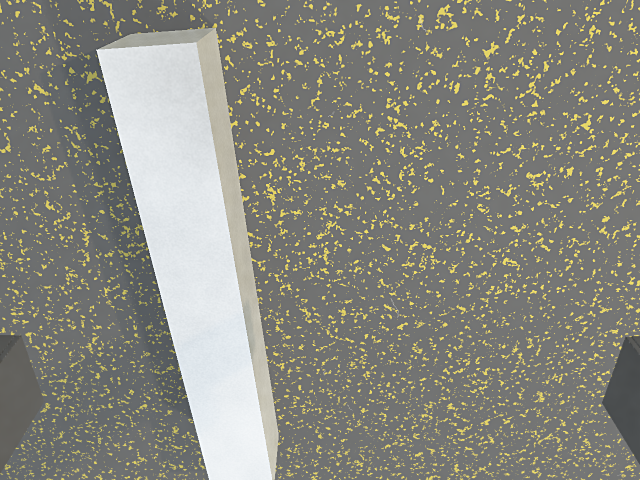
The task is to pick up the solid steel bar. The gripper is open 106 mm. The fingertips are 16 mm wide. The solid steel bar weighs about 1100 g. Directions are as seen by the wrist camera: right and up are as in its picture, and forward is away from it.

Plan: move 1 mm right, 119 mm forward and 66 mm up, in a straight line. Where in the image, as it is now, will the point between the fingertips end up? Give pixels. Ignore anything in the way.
(322, 135)

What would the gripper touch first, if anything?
The solid steel bar

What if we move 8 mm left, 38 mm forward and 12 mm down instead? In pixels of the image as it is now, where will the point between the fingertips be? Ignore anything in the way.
(289, 380)

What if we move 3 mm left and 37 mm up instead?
(305, 170)

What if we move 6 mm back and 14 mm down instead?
(322, 461)

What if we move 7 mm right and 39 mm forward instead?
(350, 332)

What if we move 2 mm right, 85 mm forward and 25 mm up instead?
(327, 236)

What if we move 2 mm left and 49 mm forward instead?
(314, 326)
